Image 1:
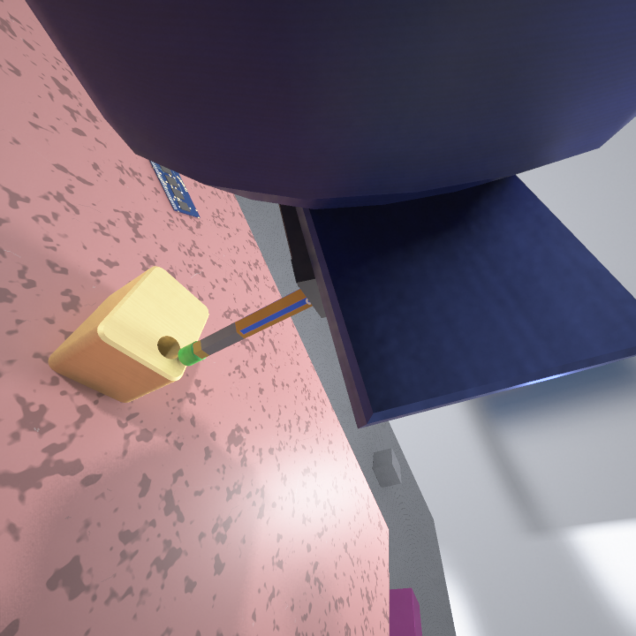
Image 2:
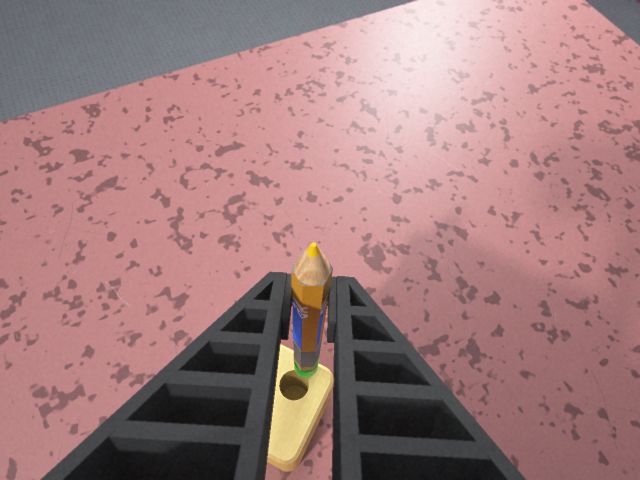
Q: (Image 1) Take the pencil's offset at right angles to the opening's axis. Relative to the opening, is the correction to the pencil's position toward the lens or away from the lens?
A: Toward the lens
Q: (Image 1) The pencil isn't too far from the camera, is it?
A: Yes, it is.
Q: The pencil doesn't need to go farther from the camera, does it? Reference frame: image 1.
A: No, it doesn't.
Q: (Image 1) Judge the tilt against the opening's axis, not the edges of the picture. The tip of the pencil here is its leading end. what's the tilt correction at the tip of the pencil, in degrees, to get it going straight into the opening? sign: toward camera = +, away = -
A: +2°
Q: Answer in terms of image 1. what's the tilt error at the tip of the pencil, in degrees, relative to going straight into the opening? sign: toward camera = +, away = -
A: -2°
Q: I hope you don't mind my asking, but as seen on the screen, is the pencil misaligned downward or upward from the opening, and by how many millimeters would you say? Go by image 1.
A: Downward, 9 mm
